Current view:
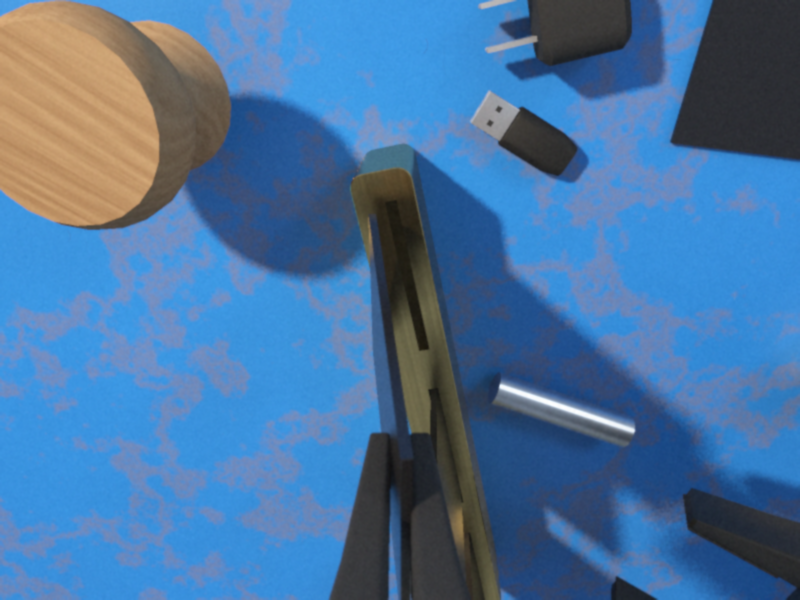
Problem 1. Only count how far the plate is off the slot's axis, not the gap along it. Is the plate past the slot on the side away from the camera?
Yes

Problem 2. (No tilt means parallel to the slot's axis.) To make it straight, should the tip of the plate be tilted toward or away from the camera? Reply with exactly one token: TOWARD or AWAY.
AWAY

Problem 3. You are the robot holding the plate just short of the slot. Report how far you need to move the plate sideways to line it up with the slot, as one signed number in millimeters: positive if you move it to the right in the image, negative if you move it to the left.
+10.4 mm

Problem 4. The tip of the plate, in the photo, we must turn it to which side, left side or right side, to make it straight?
right

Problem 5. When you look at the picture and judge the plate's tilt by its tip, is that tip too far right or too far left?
The tip is too far left.

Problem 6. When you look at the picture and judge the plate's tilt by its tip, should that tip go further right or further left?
The tip should go further right.

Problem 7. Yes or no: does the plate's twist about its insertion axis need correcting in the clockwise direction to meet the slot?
No

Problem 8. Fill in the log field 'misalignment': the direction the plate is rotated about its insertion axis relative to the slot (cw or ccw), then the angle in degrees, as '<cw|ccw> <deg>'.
cw 12

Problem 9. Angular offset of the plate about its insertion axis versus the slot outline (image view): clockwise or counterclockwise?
clockwise
